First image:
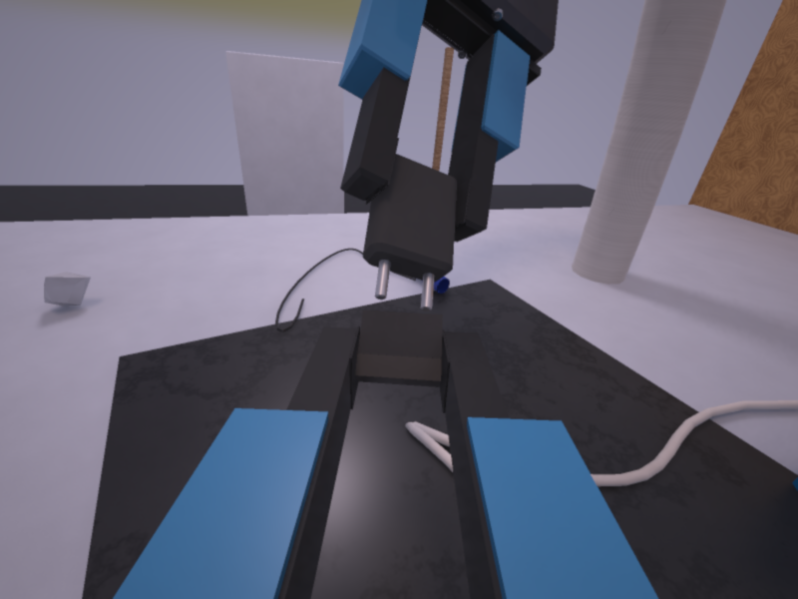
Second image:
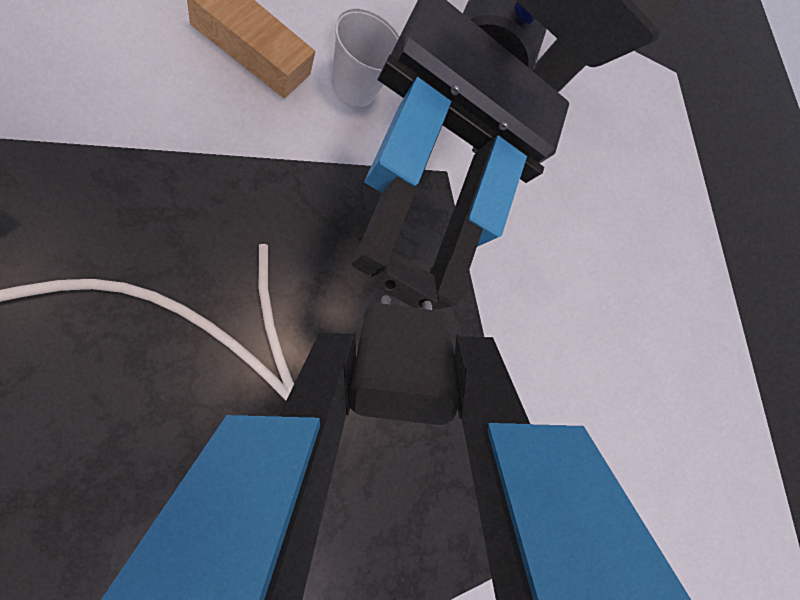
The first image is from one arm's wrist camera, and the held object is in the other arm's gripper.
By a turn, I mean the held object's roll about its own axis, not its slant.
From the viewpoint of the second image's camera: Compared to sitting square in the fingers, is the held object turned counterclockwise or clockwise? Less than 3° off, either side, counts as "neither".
Clockwise
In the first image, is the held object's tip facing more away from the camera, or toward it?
Toward
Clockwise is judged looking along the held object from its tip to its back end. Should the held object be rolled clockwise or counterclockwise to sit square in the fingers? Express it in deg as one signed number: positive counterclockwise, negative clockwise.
-7
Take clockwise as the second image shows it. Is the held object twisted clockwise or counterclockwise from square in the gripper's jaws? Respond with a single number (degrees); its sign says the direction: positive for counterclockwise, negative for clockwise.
-7
